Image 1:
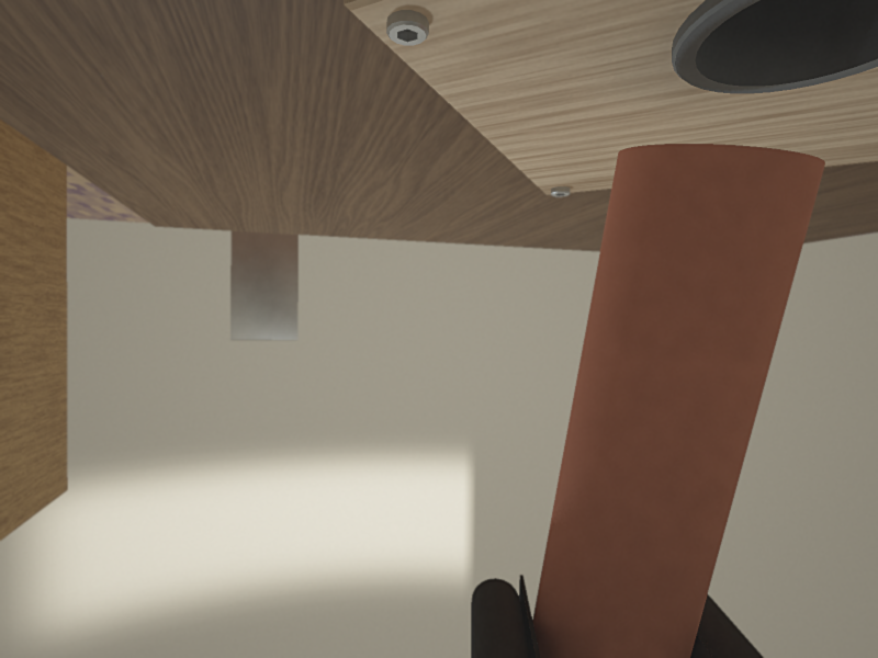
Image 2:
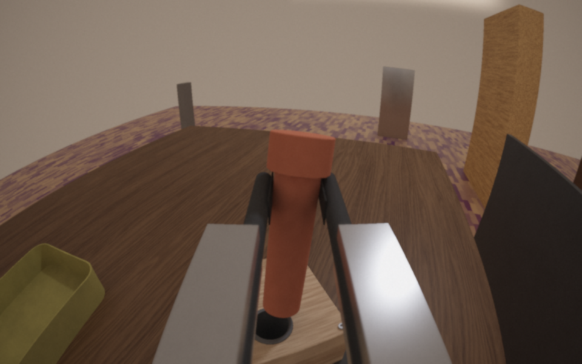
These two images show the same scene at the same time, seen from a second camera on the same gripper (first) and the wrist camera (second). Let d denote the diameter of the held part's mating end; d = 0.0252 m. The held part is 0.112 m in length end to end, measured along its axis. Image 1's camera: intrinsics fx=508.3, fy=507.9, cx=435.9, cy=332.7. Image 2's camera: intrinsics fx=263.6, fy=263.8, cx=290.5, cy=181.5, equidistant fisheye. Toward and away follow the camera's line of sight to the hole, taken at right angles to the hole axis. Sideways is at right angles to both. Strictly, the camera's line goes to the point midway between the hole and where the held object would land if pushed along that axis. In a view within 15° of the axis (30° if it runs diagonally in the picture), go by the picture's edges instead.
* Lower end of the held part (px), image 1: (713, 159)
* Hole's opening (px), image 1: (814, 36)
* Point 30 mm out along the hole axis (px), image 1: (808, 287)
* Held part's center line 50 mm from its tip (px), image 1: (640, 484)
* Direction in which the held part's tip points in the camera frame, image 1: [0.11, -0.97, -0.23]
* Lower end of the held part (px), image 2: (281, 305)
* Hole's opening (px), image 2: (270, 324)
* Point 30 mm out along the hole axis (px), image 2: (267, 298)
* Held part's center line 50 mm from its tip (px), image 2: (289, 241)
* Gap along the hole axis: 11.8 mm
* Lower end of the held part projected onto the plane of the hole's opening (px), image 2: (281, 314)
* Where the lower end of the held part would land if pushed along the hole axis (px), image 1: (715, 73)
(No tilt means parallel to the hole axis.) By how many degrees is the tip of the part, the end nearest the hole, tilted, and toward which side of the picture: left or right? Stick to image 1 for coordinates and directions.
11.3° to the right
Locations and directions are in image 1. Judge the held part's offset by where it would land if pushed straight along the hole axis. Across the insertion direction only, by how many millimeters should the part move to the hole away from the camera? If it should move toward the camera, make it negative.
-3.9 mm
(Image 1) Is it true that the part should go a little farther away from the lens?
No
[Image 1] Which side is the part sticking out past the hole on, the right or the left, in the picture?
left
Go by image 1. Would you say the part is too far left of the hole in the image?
Yes
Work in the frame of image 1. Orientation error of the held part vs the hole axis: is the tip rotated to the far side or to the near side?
Near side
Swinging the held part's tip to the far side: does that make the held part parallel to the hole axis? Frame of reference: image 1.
Yes
